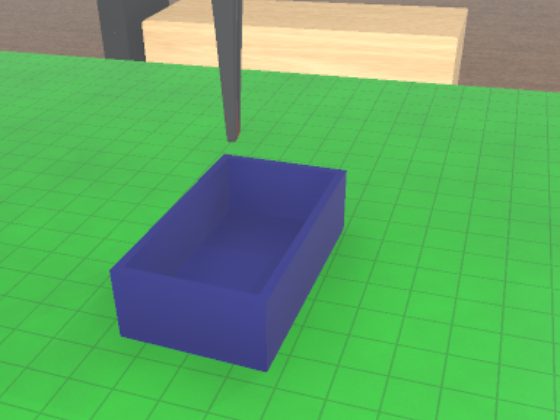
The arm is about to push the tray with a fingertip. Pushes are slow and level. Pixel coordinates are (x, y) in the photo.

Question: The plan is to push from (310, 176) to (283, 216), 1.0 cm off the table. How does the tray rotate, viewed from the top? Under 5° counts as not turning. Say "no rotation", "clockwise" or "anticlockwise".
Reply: no rotation
